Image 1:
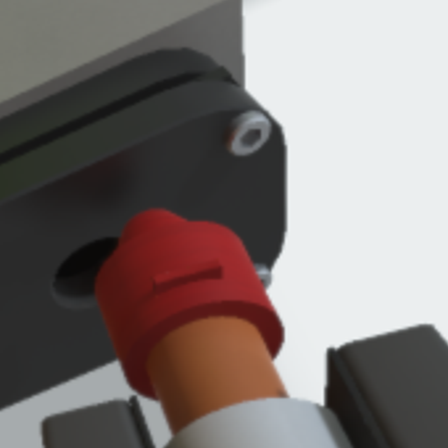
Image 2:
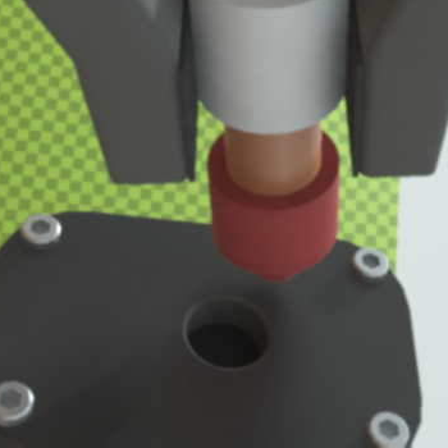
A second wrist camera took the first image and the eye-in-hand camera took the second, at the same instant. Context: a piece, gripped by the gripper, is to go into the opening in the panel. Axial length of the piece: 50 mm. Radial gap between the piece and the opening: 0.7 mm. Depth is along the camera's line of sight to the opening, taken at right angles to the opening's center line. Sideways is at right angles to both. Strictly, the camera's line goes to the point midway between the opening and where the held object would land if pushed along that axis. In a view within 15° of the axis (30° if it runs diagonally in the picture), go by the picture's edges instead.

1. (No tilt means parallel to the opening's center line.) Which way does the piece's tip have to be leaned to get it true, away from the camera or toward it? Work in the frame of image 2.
Toward
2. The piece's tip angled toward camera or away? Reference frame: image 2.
away
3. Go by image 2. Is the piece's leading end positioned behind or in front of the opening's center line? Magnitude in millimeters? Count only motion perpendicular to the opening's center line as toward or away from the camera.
behind, 9.4 mm
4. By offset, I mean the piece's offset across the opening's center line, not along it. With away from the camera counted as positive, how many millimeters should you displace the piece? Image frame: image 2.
-9.4 mm
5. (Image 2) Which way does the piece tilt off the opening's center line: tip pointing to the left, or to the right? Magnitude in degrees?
right, 11°
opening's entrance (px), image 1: (95, 274)
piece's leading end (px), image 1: (149, 229)
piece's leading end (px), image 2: (276, 264)
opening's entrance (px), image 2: (228, 330)
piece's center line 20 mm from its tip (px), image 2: (273, 158)
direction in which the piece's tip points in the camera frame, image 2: [0.01, 0.76, 0.65]
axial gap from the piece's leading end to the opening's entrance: 4.1 mm
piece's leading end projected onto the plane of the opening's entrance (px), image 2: (270, 283)
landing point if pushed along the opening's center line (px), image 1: (132, 208)
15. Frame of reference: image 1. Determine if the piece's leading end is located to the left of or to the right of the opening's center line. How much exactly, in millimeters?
right, 8.0 mm
